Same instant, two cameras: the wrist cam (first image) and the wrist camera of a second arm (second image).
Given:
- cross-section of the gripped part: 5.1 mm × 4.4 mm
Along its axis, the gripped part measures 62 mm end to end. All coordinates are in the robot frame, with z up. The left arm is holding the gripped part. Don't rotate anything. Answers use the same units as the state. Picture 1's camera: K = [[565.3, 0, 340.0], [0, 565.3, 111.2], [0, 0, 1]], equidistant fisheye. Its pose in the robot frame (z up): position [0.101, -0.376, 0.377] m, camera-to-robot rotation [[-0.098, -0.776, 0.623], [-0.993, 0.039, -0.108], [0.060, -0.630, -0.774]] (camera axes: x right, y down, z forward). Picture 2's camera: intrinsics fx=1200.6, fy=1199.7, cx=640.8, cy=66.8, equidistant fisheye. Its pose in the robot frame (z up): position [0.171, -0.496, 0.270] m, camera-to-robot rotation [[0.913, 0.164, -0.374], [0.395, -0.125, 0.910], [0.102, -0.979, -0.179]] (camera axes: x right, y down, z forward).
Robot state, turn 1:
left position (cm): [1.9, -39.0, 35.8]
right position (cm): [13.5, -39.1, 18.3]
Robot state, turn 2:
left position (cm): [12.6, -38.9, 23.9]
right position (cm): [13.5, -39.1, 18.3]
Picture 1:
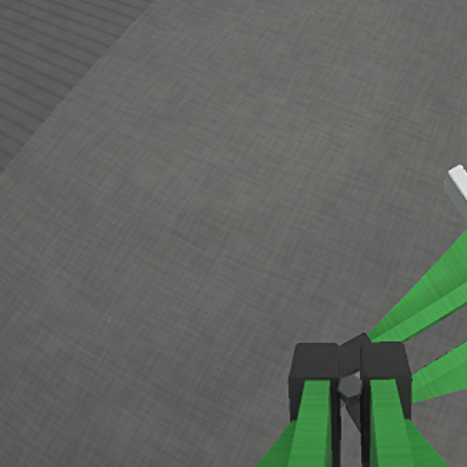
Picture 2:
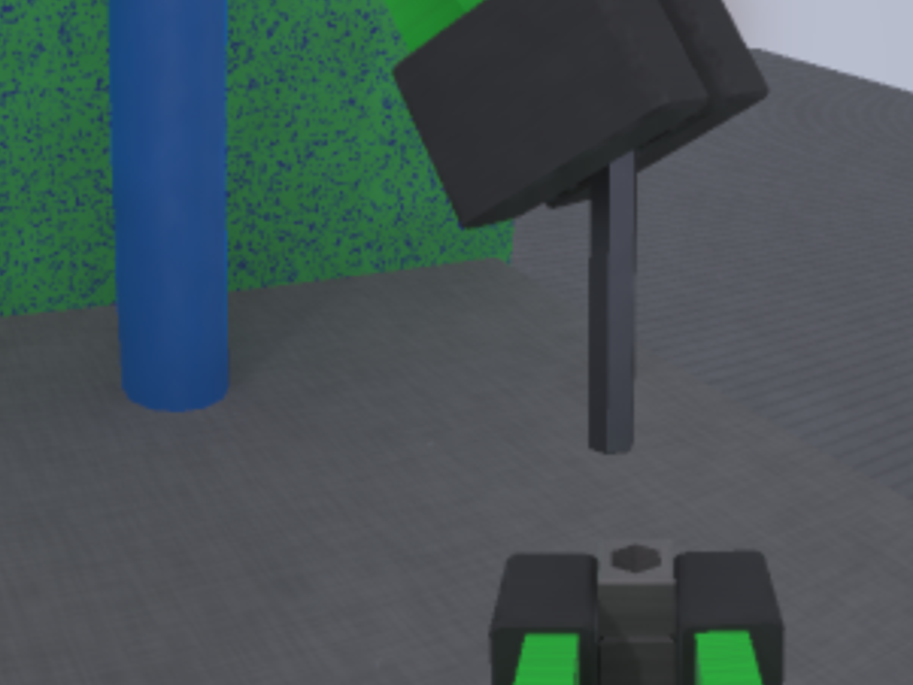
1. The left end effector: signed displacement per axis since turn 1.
[10.7, 0.1, -11.9]

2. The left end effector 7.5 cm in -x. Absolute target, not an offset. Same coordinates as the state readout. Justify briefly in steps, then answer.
Now at [12.6, -38.9, 23.9]
Move by [-7.5, 0.0, 0.0]
x: 12.6 - 7.5 = 5.1
y: -38.9 + 0.0 = -38.9
z: 23.9 + 0.0 = 23.9
Answer: [5.1, -38.9, 23.9]

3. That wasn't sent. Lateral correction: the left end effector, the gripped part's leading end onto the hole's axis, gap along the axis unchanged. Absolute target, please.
[13.0, -39.2, 23.9]
